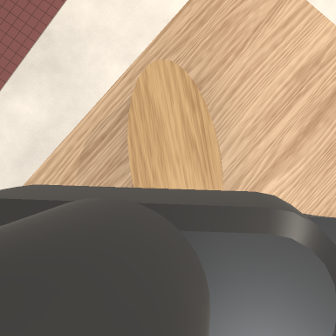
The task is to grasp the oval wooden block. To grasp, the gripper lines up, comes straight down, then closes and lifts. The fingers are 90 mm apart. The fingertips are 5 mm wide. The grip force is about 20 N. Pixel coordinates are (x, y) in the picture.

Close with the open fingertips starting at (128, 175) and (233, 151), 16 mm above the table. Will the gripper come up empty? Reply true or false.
false
